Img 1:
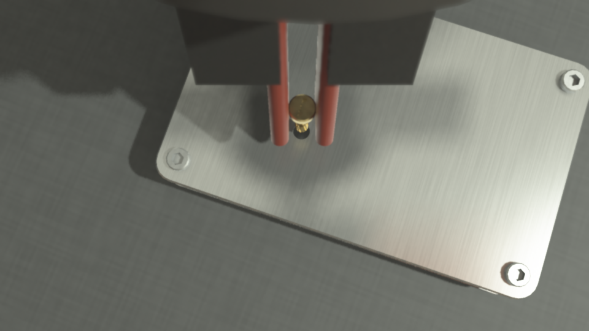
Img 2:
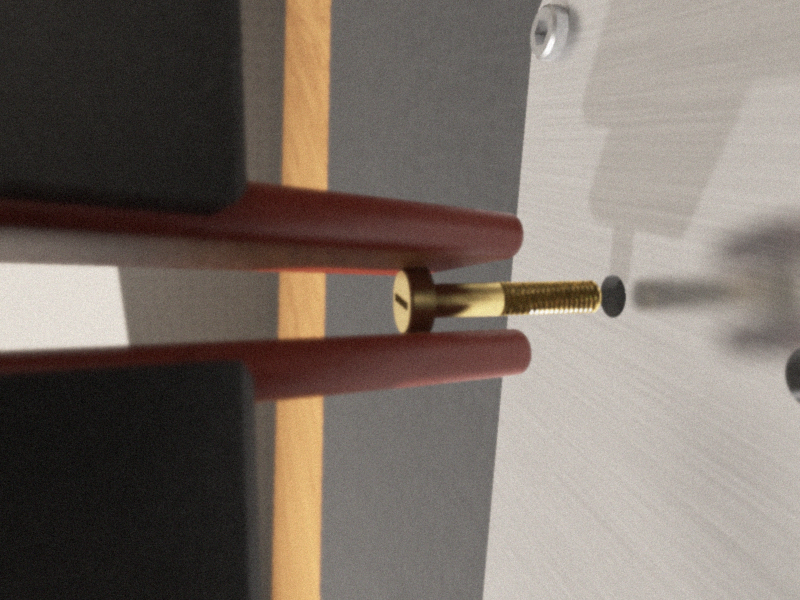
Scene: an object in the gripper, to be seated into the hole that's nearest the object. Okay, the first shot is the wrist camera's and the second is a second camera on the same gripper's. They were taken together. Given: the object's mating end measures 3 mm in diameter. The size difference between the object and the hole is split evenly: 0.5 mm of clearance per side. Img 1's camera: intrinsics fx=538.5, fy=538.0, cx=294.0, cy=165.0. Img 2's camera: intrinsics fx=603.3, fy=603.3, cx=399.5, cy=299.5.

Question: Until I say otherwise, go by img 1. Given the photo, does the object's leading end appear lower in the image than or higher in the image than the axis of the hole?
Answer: Higher

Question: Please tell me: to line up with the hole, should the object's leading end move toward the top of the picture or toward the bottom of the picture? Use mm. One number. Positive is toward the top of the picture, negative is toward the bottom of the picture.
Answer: -0.7
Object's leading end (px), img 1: (301, 126)
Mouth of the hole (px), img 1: (301, 131)
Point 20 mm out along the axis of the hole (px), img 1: (302, 111)
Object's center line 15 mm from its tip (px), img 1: (302, 111)
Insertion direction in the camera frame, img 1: [0.01, 0.13, 0.99]
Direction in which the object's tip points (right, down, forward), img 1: [0.01, 0.13, 0.99]
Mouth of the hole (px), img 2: (612, 296)
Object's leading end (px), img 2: (592, 296)
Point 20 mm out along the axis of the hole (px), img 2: (404, 301)
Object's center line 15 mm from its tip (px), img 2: (434, 300)
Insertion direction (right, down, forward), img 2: [0.96, -0.03, 0.27]
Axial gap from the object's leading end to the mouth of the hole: 2.5 mm
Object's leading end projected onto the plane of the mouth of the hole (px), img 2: (616, 295)
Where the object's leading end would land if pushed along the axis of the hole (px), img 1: (301, 128)
